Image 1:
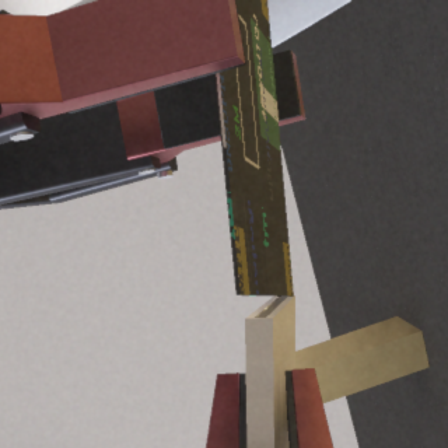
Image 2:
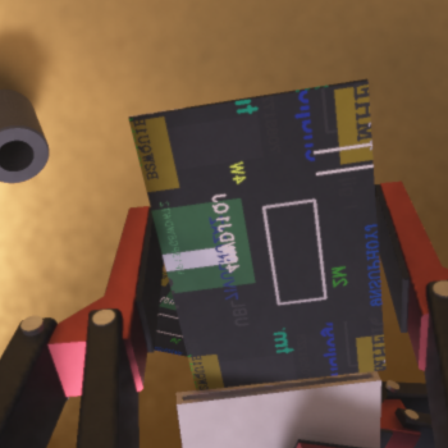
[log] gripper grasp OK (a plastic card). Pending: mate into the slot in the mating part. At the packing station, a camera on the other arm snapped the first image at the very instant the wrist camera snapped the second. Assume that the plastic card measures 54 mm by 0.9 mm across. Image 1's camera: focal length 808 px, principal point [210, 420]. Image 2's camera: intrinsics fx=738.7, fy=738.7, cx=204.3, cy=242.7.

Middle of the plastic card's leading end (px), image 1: [269, 296]
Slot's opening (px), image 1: [273, 305]
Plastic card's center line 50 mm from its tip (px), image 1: [247, 63]
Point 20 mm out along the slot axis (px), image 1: [272, 214]
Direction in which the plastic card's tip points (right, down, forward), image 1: [0.10, 0.99, 0.12]
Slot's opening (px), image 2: [277, 386]
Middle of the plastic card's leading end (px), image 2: [289, 380]
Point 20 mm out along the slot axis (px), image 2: [274, 328]
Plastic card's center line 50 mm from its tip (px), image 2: [266, 233]
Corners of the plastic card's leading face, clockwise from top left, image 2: [201, 388], [380, 368], [380, 371], [201, 390]
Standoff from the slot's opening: 2.4 mm
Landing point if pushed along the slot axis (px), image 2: [290, 386]
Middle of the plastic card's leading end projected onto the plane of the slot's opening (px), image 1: [269, 306]
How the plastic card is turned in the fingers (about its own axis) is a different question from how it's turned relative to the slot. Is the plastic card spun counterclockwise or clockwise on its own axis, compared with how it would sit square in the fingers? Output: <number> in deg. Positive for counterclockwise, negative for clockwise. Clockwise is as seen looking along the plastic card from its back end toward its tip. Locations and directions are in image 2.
0
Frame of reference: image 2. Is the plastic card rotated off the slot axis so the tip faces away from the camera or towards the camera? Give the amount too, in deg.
Away, 6°
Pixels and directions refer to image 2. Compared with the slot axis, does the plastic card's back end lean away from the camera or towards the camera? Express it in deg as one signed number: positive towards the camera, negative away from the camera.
6
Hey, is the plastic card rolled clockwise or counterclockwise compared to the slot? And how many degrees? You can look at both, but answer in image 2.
Clockwise, 6°
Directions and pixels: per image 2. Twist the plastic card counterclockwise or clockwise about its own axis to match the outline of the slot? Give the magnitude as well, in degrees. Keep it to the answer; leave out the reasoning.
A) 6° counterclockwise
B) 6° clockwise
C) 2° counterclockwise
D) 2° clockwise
A
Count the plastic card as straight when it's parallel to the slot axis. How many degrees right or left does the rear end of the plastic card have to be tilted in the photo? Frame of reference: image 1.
5° right.
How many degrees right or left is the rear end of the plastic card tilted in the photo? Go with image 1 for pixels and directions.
5° left.
